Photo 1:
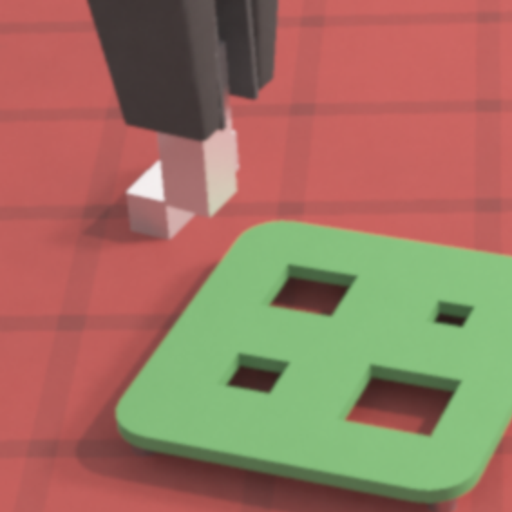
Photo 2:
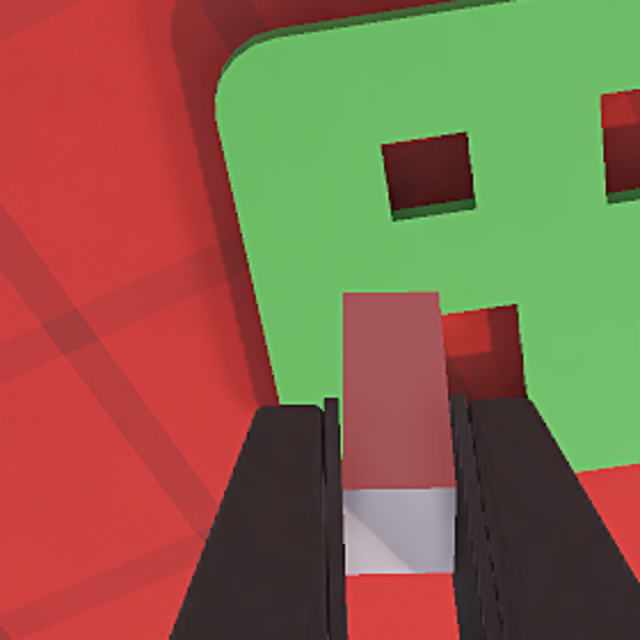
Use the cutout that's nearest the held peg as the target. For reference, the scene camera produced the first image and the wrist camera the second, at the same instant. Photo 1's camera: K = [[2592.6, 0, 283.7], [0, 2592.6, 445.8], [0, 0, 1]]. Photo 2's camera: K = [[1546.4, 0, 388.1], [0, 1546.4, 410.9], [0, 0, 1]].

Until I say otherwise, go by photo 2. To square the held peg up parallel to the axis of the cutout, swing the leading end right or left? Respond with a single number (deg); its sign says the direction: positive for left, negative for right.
1.9
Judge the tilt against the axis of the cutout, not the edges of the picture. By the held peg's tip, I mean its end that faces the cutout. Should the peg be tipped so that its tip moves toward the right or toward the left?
Its tip should move toward the left.
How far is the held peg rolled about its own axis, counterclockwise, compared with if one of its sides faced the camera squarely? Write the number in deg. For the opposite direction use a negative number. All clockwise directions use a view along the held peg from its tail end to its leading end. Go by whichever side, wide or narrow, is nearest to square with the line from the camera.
-1.7
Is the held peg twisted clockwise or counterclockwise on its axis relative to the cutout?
Clockwise
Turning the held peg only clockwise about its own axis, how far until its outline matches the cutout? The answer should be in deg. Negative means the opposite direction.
-7.8
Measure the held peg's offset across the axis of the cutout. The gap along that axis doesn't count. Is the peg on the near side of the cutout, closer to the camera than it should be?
Yes
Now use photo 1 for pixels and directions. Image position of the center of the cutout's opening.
(253, 373)
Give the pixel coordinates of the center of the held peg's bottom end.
(200, 197)
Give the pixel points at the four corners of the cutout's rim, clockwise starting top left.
(238, 352), (290, 362), (269, 394), (216, 384)
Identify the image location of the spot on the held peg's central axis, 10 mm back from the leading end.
(196, 148)
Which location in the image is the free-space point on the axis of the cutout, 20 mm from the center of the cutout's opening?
(246, 280)
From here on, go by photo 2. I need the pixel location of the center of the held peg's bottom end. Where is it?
(391, 332)
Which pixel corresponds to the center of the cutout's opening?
(429, 177)
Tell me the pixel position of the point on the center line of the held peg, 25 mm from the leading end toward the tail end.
(397, 499)
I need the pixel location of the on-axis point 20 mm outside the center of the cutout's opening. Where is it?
(442, 261)
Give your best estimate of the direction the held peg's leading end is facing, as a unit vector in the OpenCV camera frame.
[-0.02, -0.60, 0.80]
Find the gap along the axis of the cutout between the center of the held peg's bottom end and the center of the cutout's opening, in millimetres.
39.7 mm
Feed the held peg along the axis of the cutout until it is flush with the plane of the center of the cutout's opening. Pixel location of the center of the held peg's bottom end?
(373, 150)
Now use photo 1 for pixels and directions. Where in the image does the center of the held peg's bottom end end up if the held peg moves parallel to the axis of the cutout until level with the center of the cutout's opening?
(217, 387)
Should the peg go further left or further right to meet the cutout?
right
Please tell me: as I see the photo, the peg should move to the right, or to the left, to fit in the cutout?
To the right
